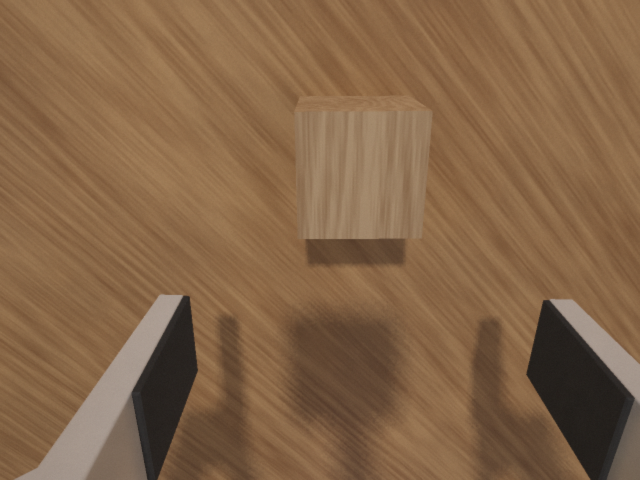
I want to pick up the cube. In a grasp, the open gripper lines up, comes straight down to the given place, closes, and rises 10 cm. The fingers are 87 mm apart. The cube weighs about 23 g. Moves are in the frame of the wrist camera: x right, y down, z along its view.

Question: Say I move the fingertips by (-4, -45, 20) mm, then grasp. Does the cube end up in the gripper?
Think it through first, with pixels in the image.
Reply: Open fingertips: (198, 168) and (490, 171)
Their height above the table: 13 mm
Way in: clear.
The fingers overlap it by 20 mm from their tips.
Width at the pads: 33 mm
Once gripped, the pads press on it head-on.
Weight: about 23 g
Center of mass: (356, 162), 3 mm horizontally from the middle of where it's gripped
The pads can hold that.
Answer: Yes
